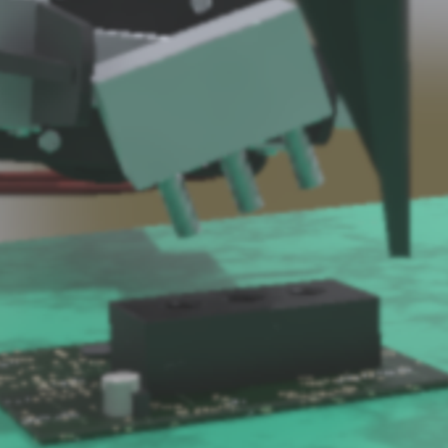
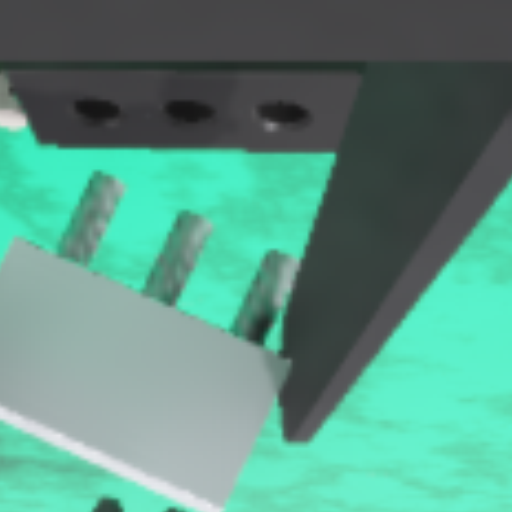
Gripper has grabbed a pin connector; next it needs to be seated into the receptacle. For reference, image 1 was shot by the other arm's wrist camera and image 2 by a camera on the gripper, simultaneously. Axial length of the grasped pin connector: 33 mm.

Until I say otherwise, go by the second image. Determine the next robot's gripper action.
Tilt the pin connector's rear end 19 degrees right and 7 degrees towards the camera, pivoting on its leading end. Twist it 10 degrees counterclockwise, as seen from its rear end. Shift the pin connector 2.5 mm left and 3.4 mm away from the camera. Then guide it straight in.
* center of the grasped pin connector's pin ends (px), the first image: (250, 208)
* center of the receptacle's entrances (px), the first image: (244, 297)
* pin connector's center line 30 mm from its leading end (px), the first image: (195, 52)
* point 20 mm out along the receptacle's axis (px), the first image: (240, 187)
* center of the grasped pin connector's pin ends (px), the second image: (196, 219)
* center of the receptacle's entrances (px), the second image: (188, 115)
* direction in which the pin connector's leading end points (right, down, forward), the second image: [0.43, -0.90, 0.04]
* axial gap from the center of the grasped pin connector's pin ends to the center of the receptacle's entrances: 15.7 mm
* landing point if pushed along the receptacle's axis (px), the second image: (209, 104)
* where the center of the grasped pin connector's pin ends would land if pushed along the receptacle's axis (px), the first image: (253, 293)
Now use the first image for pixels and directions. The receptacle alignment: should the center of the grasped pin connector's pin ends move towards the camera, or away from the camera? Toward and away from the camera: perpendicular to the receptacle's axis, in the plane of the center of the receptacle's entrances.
towards
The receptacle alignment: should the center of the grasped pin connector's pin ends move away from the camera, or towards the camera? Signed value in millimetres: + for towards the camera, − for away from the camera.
3.9
